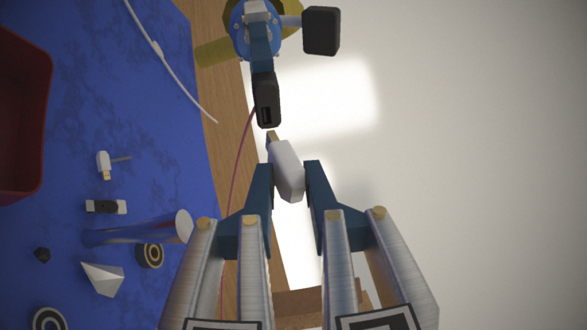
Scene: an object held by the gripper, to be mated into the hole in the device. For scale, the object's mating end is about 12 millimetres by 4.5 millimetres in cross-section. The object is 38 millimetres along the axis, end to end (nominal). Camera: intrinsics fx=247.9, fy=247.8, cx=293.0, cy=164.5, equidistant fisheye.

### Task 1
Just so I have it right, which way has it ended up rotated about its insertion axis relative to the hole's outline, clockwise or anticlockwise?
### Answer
Clockwise
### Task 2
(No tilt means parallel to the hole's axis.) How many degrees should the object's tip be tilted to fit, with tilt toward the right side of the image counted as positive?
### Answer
12°
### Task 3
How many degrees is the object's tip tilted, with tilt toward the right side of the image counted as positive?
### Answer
-12°
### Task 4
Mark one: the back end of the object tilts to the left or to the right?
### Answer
right
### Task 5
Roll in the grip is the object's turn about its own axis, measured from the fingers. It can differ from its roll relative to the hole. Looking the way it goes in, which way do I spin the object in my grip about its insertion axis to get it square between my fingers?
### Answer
Counterclockwise
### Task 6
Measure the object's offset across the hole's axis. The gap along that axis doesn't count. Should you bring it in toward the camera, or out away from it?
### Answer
In toward the camera
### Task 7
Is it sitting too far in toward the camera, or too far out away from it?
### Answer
Too far out away from it
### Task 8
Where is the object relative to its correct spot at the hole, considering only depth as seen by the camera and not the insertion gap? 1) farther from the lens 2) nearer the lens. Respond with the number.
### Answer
1
